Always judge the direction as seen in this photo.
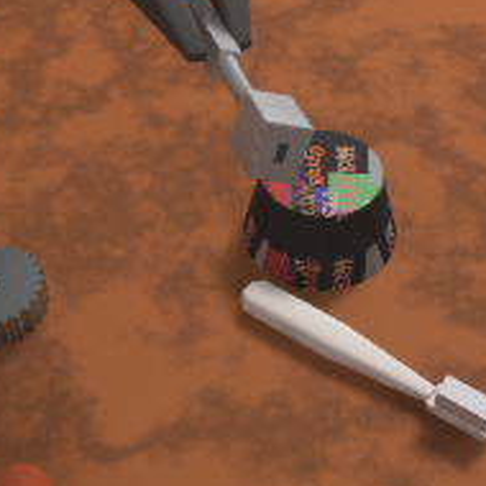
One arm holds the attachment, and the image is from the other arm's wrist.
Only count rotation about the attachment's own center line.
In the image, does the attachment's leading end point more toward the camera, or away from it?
Toward

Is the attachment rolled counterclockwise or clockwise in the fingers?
Clockwise

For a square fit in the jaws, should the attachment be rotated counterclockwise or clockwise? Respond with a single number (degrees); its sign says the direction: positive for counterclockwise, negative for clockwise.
25.0
